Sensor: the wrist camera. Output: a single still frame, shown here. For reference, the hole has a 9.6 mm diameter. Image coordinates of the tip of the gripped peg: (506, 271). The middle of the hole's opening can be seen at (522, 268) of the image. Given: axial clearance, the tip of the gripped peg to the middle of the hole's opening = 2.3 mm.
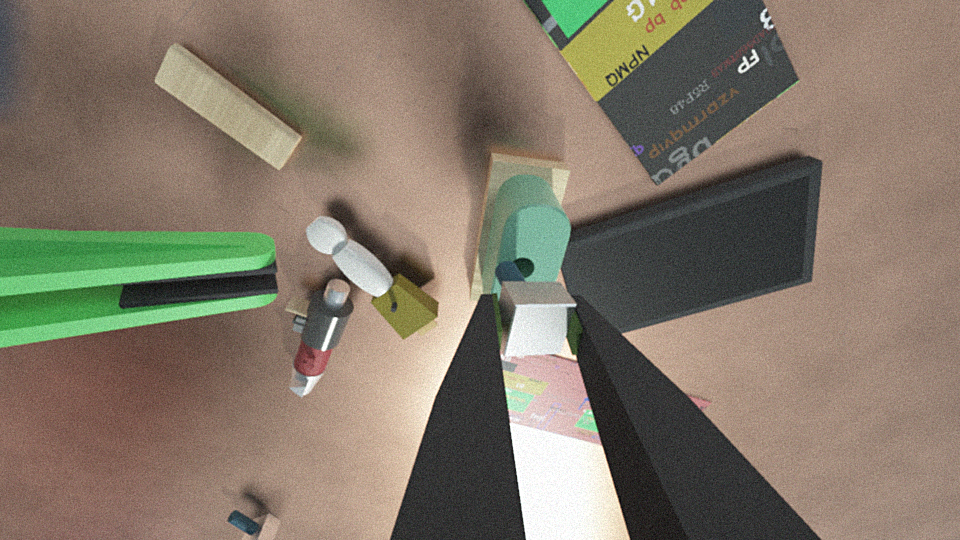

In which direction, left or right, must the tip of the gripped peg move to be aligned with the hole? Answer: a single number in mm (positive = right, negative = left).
+6.1
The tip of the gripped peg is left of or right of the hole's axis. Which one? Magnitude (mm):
Left, 6.1 mm
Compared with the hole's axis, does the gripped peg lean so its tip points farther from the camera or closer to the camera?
Closer
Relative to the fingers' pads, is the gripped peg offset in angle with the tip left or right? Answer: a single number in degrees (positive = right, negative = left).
-11
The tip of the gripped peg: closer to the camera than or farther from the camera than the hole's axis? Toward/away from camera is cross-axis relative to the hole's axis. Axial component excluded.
Closer
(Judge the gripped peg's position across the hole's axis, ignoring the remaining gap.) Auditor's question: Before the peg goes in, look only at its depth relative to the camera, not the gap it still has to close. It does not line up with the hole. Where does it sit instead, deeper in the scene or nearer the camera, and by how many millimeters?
Nearer the camera, 1.8 mm
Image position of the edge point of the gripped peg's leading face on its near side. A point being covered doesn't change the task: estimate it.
(504, 261)
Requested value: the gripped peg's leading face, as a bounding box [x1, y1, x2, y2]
[494, 261, 517, 280]
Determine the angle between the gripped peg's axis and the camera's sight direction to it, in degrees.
36°
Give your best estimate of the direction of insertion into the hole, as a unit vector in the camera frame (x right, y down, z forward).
[-0.02, -0.52, 0.86]
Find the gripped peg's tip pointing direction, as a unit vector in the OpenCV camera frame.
[-0.21, -0.52, 0.83]
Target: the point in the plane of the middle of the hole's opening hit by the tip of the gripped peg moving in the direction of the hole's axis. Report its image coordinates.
(505, 267)
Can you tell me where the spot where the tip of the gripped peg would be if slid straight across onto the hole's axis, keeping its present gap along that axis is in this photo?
(522, 271)
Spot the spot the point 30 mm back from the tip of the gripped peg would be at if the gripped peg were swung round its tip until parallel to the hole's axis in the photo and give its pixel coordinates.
(515, 320)
